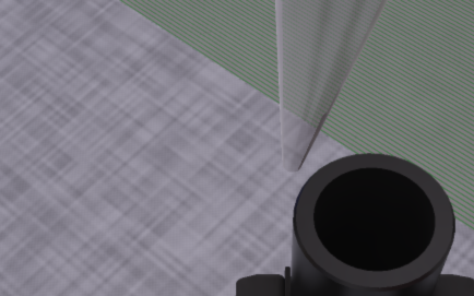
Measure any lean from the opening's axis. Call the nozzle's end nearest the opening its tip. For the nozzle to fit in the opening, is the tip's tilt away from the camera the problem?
Yes
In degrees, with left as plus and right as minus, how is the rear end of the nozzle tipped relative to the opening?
-6°
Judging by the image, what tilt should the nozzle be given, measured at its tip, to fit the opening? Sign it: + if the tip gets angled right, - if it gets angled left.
6°
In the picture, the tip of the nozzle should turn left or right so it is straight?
right
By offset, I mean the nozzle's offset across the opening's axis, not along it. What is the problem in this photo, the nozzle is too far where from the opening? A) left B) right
A
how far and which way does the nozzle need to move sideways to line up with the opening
10.8 mm right
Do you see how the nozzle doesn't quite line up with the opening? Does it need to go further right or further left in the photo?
It needs to go further right.
